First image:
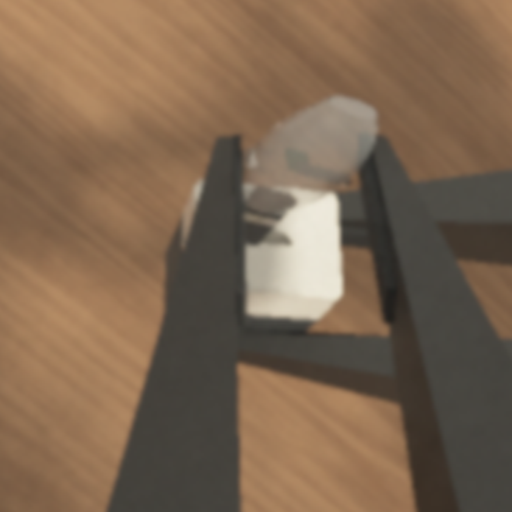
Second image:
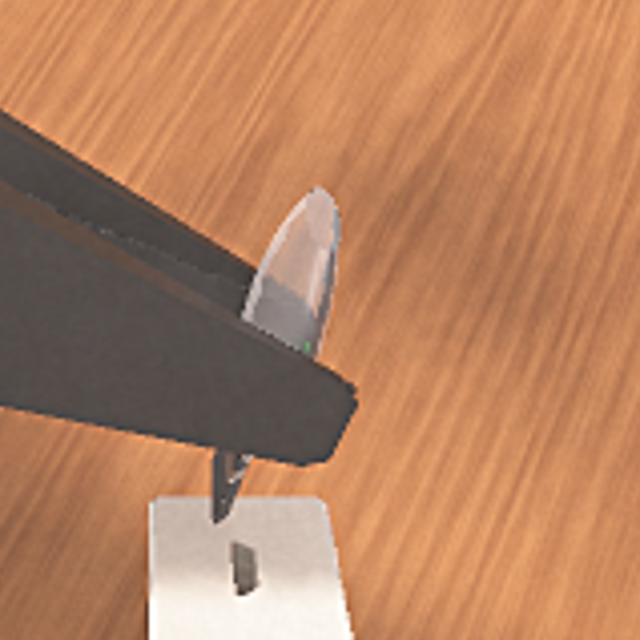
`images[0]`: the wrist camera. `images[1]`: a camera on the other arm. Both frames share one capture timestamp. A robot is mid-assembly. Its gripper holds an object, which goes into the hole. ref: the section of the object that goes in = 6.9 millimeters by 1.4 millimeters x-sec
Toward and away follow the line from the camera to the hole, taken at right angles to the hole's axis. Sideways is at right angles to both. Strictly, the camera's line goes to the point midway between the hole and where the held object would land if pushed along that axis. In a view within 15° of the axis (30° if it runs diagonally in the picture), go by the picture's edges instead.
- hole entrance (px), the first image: (267, 237)
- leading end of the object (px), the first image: (234, 238)
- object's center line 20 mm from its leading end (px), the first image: (306, 158)
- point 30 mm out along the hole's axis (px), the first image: (326, 145)
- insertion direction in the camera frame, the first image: [-0.21, 0.57, 0.80]
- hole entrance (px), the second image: (245, 568)
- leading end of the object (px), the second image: (218, 495)
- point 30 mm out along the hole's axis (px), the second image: (263, 243)
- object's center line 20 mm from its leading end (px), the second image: (280, 331)
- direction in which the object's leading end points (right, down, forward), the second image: [-0.19, 0.63, 0.76]
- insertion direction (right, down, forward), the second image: [0.00, 0.82, 0.57]
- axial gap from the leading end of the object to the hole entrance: 4 mm
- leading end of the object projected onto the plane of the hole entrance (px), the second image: (217, 528)
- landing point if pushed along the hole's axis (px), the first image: (229, 247)
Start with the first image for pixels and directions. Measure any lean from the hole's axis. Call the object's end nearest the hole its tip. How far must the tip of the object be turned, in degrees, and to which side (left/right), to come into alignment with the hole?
8 degrees, right
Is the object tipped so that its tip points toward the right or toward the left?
Its tip points toward the left.
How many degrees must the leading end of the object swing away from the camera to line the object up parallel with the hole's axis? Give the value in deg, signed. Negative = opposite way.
17
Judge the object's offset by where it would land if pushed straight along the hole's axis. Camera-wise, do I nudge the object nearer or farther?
farther
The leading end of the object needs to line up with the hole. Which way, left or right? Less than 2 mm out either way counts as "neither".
right
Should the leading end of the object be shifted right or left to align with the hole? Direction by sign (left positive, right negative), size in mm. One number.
-4
